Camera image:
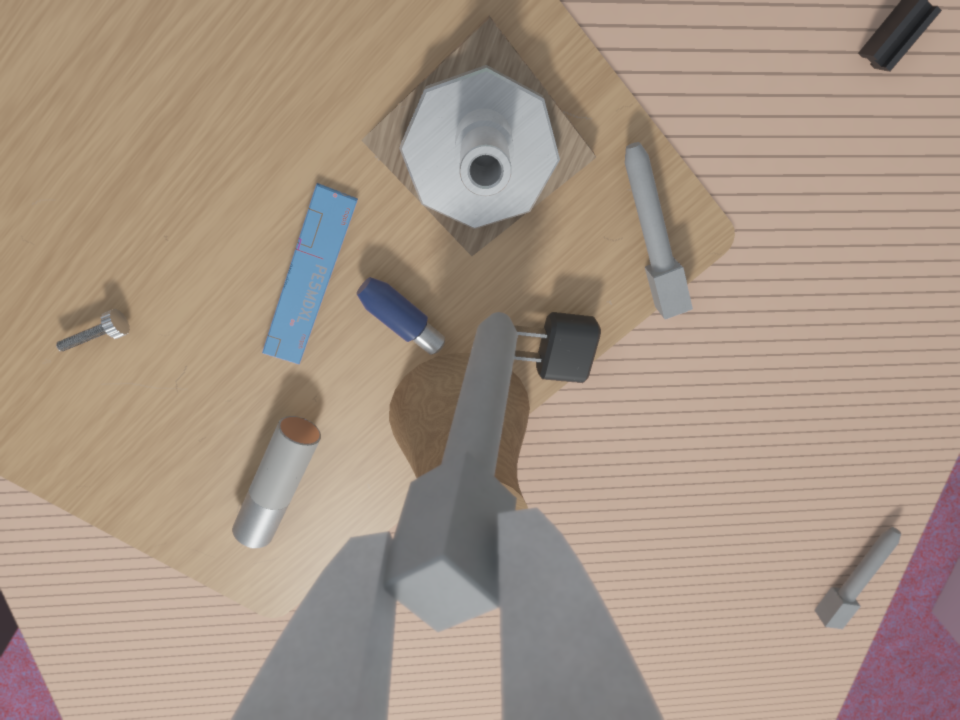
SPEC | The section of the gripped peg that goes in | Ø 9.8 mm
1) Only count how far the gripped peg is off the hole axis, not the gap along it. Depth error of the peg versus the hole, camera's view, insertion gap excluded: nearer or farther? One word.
farther
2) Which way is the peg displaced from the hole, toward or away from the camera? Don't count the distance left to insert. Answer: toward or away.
away
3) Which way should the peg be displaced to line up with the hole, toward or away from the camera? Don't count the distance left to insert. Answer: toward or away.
toward
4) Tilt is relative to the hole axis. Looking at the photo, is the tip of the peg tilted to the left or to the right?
To the right.
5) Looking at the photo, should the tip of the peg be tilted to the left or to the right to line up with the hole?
To the left.
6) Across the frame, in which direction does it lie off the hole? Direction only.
right
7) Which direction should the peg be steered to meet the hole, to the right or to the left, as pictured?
It should be steered to the left.
